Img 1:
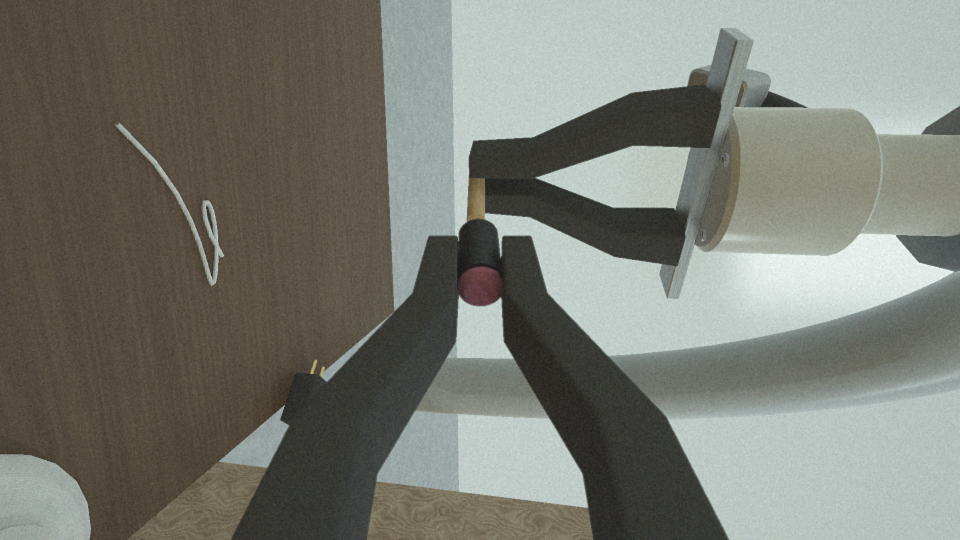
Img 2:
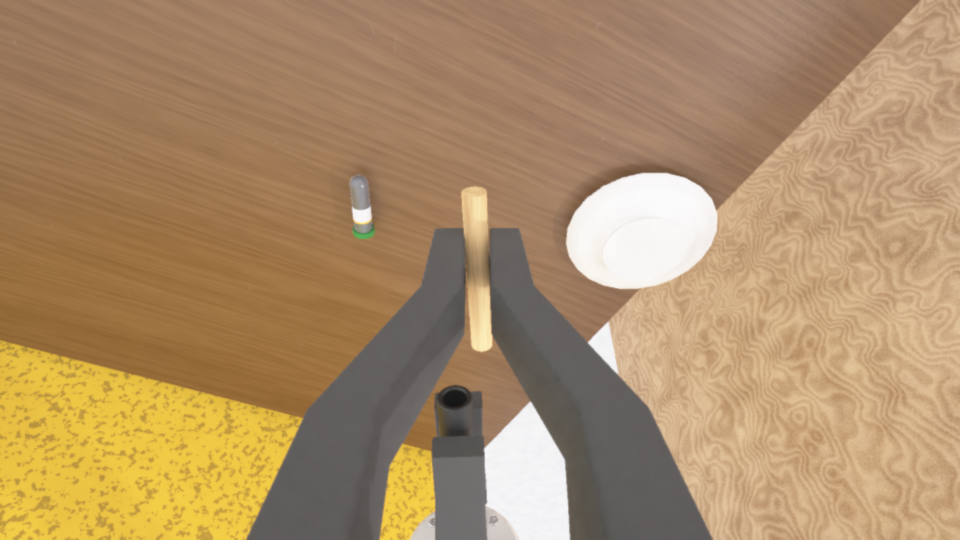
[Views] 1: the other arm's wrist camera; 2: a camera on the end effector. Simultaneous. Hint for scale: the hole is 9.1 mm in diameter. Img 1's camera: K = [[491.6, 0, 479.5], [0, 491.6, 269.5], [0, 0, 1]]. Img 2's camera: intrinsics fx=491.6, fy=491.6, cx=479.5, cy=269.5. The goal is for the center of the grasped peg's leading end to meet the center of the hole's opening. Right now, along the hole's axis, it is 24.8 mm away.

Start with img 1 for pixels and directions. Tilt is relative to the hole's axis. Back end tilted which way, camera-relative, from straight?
Toward the camera.
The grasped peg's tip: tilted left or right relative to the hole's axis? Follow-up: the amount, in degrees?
Left, 2.0 deg
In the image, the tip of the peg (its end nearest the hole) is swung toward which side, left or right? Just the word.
left
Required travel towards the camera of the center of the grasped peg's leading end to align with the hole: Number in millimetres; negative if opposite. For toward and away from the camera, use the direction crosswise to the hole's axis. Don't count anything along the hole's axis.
10.2
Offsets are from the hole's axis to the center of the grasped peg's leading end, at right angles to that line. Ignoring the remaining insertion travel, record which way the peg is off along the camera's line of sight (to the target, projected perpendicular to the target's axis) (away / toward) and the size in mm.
Away, 10.2 mm
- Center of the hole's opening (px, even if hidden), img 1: (478, 235)
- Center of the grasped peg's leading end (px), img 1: (475, 221)
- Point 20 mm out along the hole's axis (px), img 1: (476, 204)
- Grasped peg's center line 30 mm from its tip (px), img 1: (476, 182)
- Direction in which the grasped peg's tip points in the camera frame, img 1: [-0.01, 0.64, -0.77]
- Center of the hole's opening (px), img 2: (454, 397)
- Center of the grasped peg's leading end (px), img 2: (481, 344)
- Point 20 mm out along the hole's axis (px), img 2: (452, 356)
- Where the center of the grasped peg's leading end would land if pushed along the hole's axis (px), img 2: (482, 395)
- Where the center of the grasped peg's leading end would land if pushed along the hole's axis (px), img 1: (477, 259)
